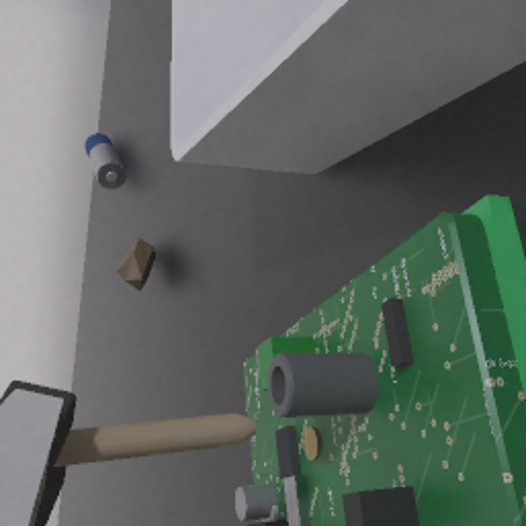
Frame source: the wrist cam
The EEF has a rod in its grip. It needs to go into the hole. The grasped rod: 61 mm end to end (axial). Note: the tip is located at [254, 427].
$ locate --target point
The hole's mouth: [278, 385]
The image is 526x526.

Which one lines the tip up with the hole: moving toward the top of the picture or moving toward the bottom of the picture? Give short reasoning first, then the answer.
Tip at [254, 427], hole at [278, 385]
Gap along the axis ≈ 2.8 mm
Pushed straight in, it lands at [270, 426]
Its miss has a component of 40.5 px toward the bottom of the picture
Scale that way ≈ 6.64 px/mm
Offset = 40.5 / 6.64 = 6.1 mm
Final answer: Up

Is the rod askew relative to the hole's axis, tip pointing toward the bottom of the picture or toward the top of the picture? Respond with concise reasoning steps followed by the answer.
Tip at [254, 427]
20 mm back along its center line: [122, 441]
If it were straight, that would be at [123, 434]
The difference has a component of 7.2 px toward the bottom of the picture
At about 7.21 px/mm, that's 7.2 / 7.21 = 1.0 mm
Its back end leans asin(1.0 / 20) = 3° that way, so its tip points toward the top of the picture
Final answer: Up

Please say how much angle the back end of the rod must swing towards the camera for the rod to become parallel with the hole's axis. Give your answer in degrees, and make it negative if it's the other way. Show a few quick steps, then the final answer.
If it were straight, the rod would be seen about 69° from end-on
It's seen about 71° from end-on
Its back end leans 71 - 69 = 2° further from the camera, so its tip points nearer to the camera
Final answer: 2

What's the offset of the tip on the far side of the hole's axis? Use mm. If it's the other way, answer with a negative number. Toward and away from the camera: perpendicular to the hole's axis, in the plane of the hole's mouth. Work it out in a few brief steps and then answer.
Tip at [254, 427], hole at [278, 385]
Gap along the axis ≈ 2.8 mm
Pushed straight in, it lands at [270, 426]
Its miss has a component of 8.7 px further from the camera
Scale that way ≈ 2.5 px/mm
Offset = 8.7 / 2.5 = 3.5 mm
Final answer: 3.5

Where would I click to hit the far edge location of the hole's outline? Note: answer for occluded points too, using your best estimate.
[270, 386]

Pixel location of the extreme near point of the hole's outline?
[285, 384]

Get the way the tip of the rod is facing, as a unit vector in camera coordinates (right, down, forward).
[0.93, -0.01, 0.37]
